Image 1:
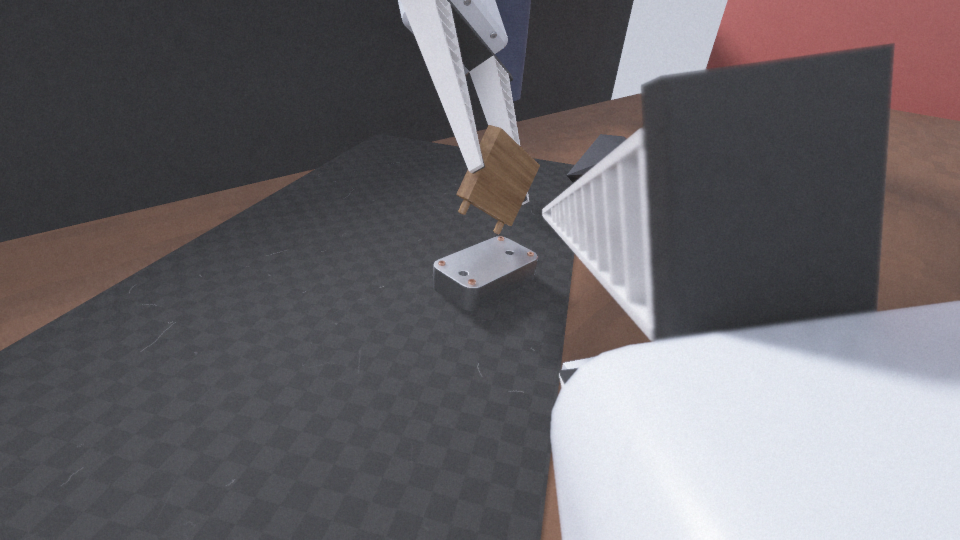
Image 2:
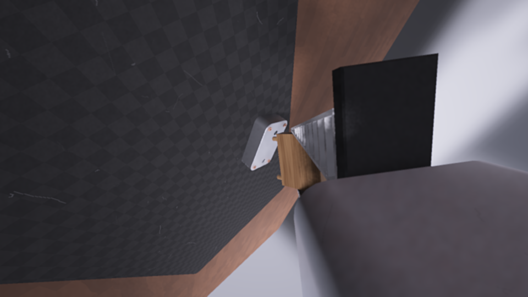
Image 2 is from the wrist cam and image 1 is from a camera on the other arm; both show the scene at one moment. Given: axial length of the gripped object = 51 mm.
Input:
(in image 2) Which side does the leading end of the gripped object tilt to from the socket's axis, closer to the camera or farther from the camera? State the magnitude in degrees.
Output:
25° farther
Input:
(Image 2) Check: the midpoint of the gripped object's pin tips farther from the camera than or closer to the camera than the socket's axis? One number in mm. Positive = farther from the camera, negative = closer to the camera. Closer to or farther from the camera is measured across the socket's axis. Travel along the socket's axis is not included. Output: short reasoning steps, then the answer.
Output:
Image 2: leading end at (275, 158), socket at (269, 147)
Image 1: leading end at (479, 224), socket at (487, 262)
Let g be the gap along the axis, d the offset away from image 2's camera, and s the offset downward in image 2
s ≈ 4.3 mm
In image 2 it looks 11.4 mm out along the axis: 0.91 g + 0.4 d = 11.4
In image 1 it looks 22.1 mm out along the axis: 0.86 g - 0.49 d - 0.11 s = 22.1
Solving: g = 18.5 mm, d = -13.6 mm
=> -13.6
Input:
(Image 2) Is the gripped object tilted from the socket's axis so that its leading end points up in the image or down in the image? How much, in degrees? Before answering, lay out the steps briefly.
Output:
Leading end at (275, 158)
30 mm back along its center line: (301, 161)
If it were straight, that would be at (298, 177)
The difference has a component of 13.7 px up in the image
At about 1.09 px/mm, that's 13.7 / 1.09 = 12.6 mm
Its back end leans asin(12.6 / 30) = 25° that way, so its leading end points down in the image
=> 25° down
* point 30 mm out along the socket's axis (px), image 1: (492, 216)
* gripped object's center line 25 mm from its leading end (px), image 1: (497, 186)
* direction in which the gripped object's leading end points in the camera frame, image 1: [-0.43, 0.90, 0.04]
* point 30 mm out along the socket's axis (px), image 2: (289, 164)
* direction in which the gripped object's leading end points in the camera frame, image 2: [-0.71, -0.06, 0.70]
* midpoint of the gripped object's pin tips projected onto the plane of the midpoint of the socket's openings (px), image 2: (262, 147)
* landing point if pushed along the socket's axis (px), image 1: (477, 250)
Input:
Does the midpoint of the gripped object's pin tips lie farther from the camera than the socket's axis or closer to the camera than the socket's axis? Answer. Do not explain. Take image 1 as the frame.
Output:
farther
